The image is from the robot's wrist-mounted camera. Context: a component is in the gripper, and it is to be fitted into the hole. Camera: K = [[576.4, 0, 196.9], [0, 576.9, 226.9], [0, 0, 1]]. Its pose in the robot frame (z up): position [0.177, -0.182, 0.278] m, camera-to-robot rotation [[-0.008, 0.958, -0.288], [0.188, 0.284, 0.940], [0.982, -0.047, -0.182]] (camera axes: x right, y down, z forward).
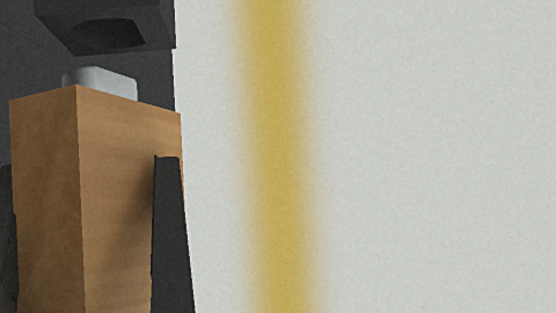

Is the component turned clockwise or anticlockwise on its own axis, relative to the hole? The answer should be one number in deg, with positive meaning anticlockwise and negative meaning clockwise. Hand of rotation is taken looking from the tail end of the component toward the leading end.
27
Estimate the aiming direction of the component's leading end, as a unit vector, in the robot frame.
[-0.96, -0.28, 0.00]
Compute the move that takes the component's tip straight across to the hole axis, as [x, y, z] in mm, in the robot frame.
[-0.2, 0.6, 3.5]
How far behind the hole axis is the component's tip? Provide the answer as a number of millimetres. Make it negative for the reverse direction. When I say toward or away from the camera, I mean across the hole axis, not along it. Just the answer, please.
1
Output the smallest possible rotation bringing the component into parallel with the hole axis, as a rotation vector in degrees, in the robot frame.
[0, 0, 0]
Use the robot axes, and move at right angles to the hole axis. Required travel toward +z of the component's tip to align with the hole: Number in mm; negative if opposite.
4
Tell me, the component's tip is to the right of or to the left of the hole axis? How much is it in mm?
4 mm left
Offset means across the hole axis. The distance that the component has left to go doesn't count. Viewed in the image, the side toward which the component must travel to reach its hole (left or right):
Right
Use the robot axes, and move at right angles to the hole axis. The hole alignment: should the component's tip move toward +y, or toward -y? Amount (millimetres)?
1 mm +y
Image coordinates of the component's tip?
(99, 77)
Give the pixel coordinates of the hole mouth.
(113, 34)
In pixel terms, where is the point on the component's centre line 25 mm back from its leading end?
(104, 183)
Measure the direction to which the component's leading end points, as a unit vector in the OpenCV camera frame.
[-0.05, -1.00, 0.02]
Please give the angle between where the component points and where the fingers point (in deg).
35
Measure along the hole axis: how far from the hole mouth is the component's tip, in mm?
10 mm
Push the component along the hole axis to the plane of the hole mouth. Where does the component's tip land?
(98, 35)
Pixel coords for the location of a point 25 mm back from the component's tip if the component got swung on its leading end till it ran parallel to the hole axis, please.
(104, 183)
